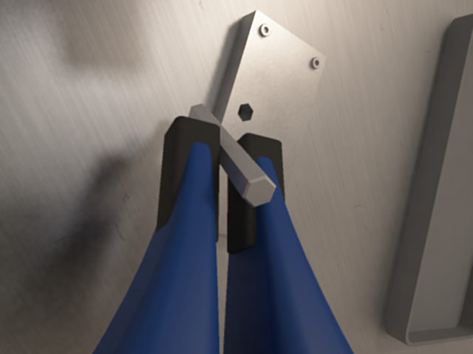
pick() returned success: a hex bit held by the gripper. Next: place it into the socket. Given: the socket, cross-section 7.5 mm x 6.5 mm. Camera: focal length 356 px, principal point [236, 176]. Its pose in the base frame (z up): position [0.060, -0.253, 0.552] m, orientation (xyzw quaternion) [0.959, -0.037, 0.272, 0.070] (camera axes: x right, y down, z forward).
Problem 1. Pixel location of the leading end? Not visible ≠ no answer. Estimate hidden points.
[198, 113]

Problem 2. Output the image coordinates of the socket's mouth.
[245, 112]

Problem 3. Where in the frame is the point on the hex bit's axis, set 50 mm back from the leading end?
[252, 183]

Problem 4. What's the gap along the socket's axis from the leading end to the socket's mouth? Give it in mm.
10 mm

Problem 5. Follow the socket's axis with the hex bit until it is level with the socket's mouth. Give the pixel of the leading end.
[185, 114]

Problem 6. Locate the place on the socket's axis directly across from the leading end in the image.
[261, 111]

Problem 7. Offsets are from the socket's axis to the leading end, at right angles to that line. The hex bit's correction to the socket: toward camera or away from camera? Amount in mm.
Away from camera, 25 mm.

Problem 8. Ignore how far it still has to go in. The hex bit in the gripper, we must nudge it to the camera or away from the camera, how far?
Away from the camera, 25 mm.

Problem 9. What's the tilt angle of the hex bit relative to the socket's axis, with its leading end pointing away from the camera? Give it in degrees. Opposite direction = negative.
14

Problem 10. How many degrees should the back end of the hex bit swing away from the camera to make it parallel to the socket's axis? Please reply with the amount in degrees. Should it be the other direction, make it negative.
14

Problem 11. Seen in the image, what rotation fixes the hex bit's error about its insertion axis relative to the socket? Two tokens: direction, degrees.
clockwise 8

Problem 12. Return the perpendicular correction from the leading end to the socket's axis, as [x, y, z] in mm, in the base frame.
[24.8, 0.4, 0.0]

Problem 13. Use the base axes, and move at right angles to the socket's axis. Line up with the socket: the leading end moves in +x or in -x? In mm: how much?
+x, 25 mm

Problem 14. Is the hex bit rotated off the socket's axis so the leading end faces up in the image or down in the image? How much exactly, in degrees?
up, 17 degrees

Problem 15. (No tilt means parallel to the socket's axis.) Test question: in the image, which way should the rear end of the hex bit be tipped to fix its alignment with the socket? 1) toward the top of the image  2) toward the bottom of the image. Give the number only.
1

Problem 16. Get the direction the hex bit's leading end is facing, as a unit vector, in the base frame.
[0.22, 0.31, -0.93]

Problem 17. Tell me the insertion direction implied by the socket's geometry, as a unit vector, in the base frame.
[0.00, 0.00, -1.00]
